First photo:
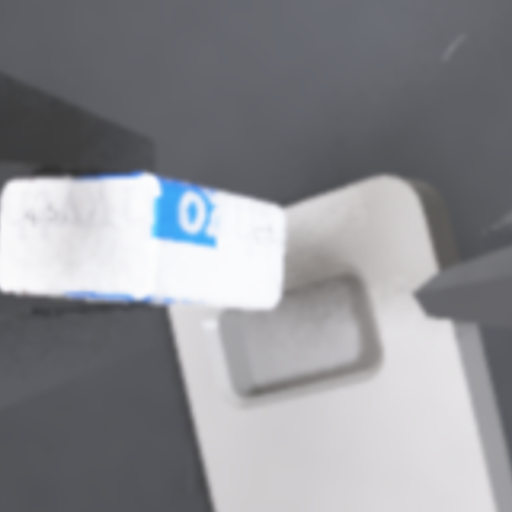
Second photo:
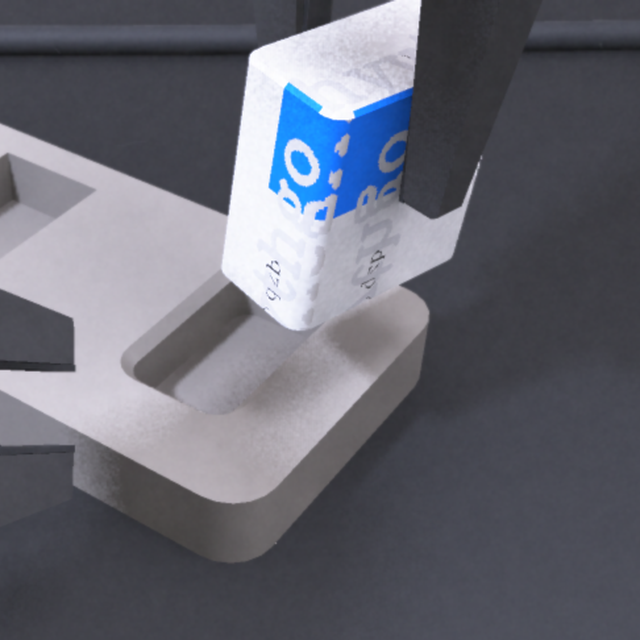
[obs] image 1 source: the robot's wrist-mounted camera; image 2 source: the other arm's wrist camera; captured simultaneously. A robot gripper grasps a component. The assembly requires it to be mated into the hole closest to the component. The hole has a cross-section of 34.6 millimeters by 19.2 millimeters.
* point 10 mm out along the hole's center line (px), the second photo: [236, 282]
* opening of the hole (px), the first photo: [289, 338]

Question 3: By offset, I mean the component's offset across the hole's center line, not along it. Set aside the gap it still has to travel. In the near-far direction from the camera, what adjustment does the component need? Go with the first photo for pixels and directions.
Move it nearer the camera.

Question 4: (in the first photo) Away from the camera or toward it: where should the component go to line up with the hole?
Toward it

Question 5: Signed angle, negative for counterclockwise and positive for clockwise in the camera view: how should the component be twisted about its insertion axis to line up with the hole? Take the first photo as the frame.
-16°
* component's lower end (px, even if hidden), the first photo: [205, 256]
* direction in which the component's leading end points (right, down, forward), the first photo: [0.56, 0.11, 0.82]

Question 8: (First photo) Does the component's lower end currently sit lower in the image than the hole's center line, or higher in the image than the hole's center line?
higher

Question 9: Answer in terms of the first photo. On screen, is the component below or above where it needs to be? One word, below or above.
above
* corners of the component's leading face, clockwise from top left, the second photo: [218, 269], [377, 198], [454, 256], [294, 335]
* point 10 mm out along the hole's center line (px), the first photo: [262, 342]
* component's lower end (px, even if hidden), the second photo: [338, 262]
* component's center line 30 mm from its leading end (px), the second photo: [376, 86]
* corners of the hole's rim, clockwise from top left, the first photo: [208, 312], [354, 268], [378, 367], [229, 403]
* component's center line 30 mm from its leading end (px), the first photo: [93, 239]

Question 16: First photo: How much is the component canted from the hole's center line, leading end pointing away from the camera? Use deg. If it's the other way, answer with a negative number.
-1
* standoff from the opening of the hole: 20.8 mm
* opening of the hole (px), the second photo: [234, 331]
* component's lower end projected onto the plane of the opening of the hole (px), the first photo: [265, 255]

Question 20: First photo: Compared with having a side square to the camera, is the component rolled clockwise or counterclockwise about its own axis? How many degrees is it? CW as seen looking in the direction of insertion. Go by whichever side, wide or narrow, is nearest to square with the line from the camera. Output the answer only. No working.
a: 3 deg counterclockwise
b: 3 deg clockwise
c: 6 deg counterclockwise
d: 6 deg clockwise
c
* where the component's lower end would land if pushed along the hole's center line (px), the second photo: [327, 368]

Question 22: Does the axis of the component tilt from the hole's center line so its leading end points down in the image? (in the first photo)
yes

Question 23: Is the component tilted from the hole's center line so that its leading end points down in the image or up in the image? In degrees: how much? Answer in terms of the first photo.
down, 5 deg

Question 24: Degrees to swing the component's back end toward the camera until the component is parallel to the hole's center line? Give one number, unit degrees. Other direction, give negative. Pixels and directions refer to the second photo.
-3

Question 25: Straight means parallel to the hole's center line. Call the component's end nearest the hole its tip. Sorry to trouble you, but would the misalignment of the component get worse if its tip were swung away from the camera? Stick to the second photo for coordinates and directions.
Yes
